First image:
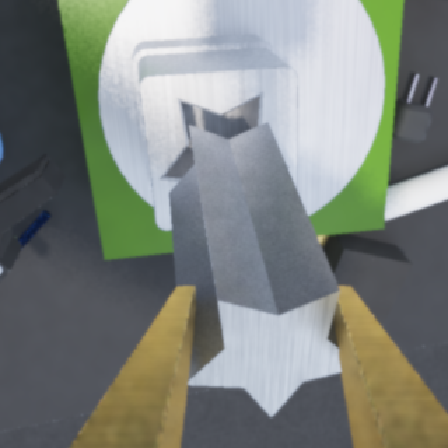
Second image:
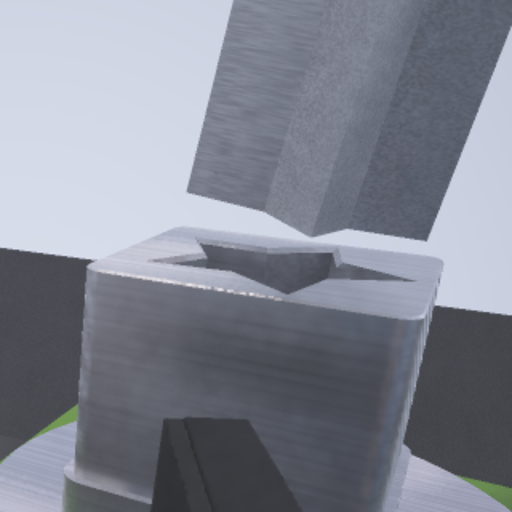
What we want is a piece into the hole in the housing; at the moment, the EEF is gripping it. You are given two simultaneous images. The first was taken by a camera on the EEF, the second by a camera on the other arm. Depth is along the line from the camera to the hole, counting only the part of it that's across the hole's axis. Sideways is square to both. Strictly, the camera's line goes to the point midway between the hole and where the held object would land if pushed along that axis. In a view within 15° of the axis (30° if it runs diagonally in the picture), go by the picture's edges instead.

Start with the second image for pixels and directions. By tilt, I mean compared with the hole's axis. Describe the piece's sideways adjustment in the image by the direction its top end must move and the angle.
Left, 8°
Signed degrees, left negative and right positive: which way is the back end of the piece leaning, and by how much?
+8°
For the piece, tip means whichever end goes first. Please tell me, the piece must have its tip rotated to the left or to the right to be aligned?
To the right.
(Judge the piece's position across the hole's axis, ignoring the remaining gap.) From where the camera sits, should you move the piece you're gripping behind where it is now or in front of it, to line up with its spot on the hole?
Behind
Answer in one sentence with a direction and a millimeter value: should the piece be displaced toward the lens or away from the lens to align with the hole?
It should be displaced 0.8 mm away from the lens.
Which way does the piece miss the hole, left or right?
right
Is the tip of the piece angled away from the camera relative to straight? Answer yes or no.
yes
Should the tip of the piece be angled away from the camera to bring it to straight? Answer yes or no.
no
